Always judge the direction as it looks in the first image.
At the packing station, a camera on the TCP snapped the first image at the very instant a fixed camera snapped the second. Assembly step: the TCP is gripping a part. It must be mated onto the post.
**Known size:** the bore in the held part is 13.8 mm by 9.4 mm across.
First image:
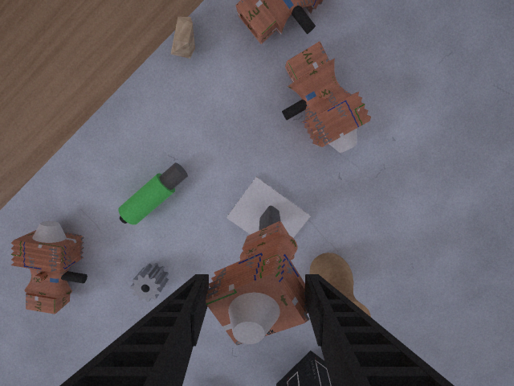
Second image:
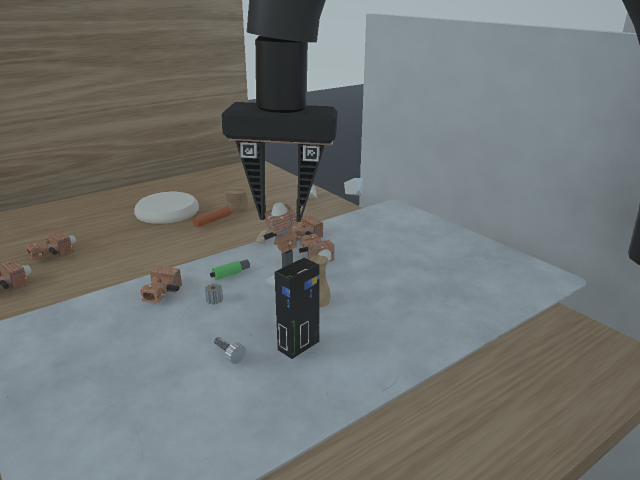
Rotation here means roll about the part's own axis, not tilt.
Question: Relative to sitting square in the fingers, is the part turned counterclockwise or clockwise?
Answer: Counterclockwise
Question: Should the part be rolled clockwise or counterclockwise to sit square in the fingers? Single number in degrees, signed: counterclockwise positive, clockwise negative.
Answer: -31
